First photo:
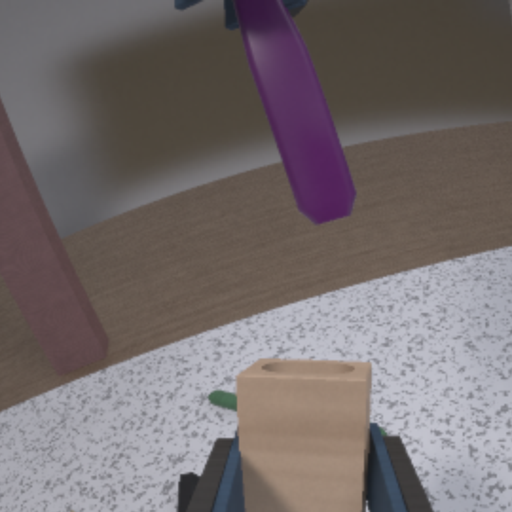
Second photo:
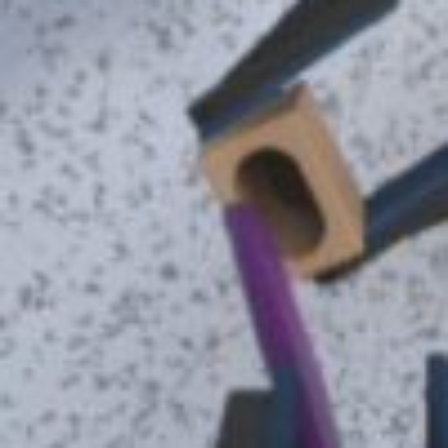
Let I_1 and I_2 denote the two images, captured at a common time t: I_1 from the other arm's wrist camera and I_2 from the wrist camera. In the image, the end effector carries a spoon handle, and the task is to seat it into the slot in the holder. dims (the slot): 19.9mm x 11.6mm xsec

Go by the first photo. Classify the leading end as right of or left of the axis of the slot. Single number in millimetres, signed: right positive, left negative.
5.2
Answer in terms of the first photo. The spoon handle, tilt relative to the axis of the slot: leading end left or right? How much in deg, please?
17 degrees right
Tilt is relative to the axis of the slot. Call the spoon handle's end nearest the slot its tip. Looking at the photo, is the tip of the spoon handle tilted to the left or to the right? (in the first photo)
To the right.
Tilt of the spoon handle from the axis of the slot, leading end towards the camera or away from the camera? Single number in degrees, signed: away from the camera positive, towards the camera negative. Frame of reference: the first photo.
4
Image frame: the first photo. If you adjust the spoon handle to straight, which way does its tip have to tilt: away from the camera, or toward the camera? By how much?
Toward the camera, 4 degrees
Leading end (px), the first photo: (333, 220)
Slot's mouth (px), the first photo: (307, 367)
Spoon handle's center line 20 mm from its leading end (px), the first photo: (303, 129)
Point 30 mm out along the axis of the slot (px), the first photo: (307, 224)
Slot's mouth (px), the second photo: (279, 204)
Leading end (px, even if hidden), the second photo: (247, 224)
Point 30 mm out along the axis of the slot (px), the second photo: (265, 255)
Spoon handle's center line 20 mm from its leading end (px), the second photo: (270, 295)
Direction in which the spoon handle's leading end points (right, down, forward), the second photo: [-0.21, -0.58, 0.78]
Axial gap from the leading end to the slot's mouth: 30.8 mm
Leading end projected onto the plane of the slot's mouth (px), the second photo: (265, 176)
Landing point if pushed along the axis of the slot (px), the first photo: (332, 368)
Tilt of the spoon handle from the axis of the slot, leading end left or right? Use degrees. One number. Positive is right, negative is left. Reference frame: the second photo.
-13
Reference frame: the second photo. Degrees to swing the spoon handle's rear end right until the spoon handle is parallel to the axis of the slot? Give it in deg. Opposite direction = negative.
-13
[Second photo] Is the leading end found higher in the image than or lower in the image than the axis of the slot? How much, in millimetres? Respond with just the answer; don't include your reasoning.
4.8 mm higher
